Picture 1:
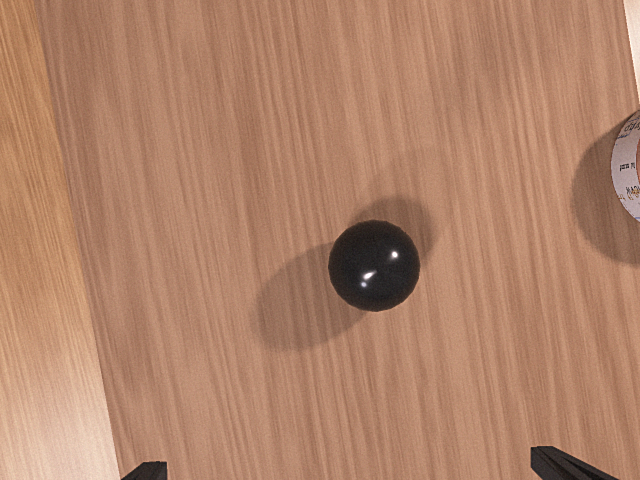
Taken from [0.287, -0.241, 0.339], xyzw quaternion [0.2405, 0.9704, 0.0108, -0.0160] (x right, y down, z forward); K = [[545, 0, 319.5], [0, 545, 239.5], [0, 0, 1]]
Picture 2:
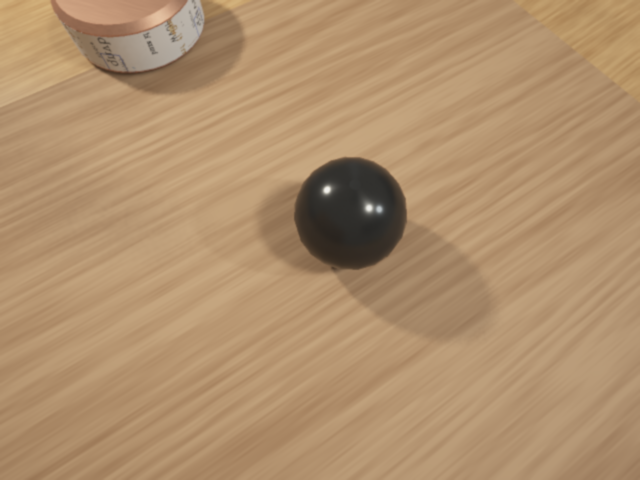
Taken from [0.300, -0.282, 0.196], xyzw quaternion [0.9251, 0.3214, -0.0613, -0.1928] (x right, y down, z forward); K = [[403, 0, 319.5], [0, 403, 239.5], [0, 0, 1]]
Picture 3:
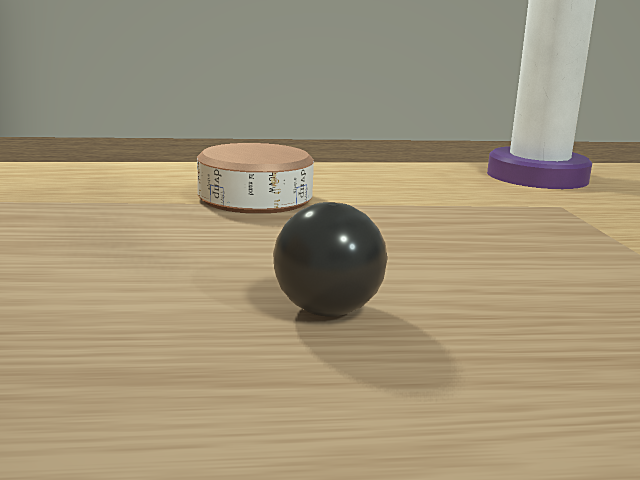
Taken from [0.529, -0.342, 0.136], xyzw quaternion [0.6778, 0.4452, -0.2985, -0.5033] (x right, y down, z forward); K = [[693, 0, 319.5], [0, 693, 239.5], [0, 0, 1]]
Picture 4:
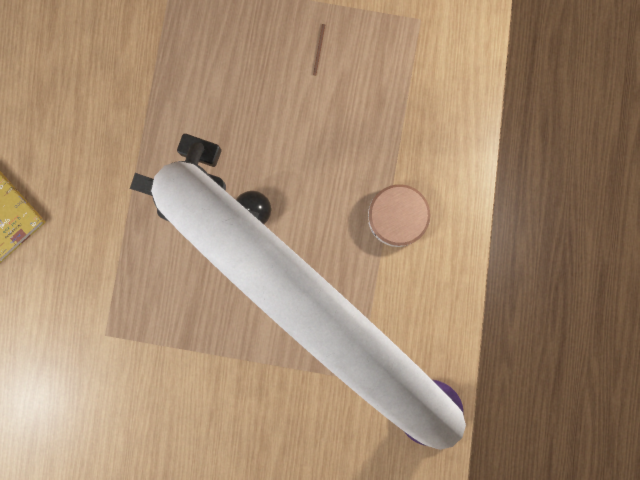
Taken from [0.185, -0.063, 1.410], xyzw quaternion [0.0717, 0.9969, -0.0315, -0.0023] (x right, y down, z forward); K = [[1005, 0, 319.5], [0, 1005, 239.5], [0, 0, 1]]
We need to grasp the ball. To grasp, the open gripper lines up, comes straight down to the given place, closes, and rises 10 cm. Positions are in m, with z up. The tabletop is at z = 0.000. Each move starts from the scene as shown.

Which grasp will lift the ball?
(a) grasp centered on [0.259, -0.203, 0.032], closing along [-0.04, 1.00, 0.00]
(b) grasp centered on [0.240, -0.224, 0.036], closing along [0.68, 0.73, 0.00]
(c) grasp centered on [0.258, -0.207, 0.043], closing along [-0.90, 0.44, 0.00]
(a)
